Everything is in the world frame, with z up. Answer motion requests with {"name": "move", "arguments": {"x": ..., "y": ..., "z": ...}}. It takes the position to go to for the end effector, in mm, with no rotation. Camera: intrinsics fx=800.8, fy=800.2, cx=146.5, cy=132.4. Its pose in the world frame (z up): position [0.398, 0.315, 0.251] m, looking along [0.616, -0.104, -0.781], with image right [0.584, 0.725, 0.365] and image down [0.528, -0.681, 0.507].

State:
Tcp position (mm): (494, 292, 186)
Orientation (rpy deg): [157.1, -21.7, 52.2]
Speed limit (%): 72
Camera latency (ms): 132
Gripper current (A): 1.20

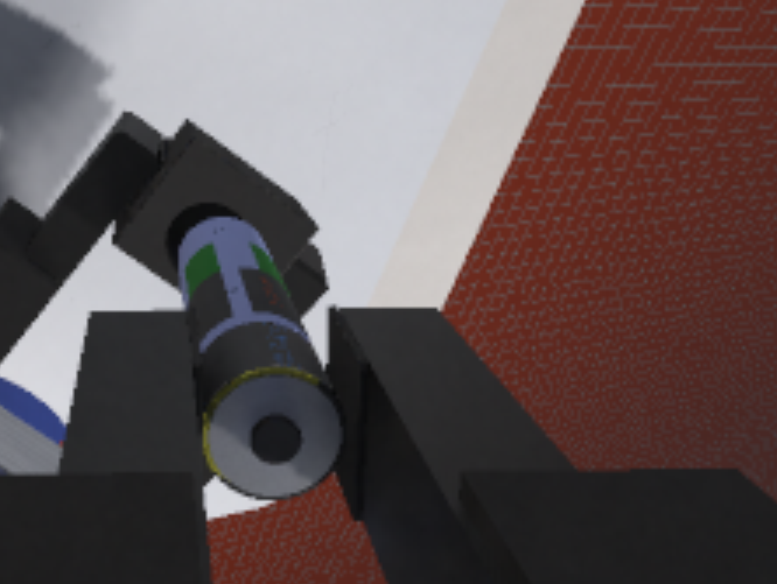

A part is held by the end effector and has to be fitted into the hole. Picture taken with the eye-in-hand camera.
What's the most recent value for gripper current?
1.20 A
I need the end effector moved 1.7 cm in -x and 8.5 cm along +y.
{"name": "move", "arguments": {"x": 477, "y": 377, "z": 186}}
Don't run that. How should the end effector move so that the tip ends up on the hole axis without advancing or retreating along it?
{"name": "move", "arguments": {"x": 495, "y": 289, "z": 187}}
